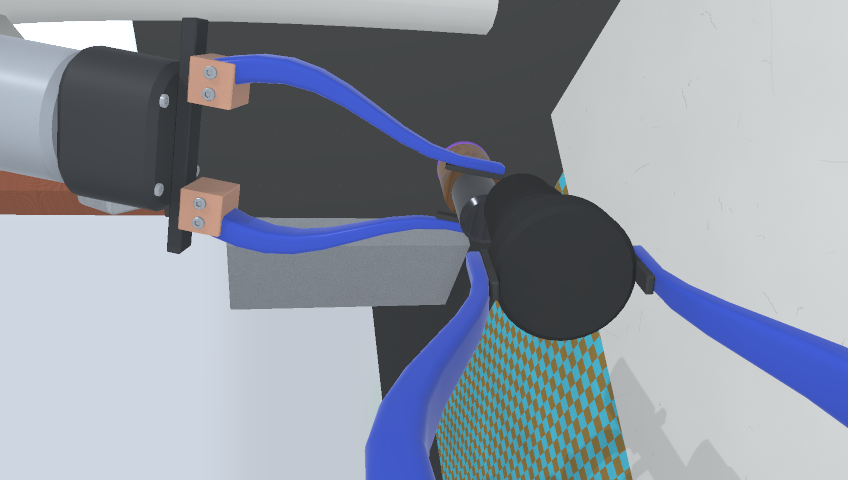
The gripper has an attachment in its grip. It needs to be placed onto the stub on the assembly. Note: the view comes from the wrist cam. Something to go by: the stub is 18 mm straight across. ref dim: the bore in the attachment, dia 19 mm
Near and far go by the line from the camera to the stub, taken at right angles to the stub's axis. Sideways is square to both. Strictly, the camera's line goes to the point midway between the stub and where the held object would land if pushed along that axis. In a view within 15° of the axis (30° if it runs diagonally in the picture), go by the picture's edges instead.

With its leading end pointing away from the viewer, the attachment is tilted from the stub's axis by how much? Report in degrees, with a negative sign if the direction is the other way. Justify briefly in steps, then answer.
If it were straight, the attachment would be seen about 19° from end-on
It's seen about 18° from end-on
Its rear end leans 19 - 18 = 1° toward the viewer, so its leading end points away from the viewer
=> 1
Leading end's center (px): (520, 209)
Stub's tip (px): (485, 220)
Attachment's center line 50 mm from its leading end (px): (551, 254)
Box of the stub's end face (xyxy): [465, 201, 505, 239]
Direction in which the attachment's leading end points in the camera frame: [-0.04, -0.29, 0.96]
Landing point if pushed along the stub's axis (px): (519, 207)
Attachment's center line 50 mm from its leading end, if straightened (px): (551, 260)
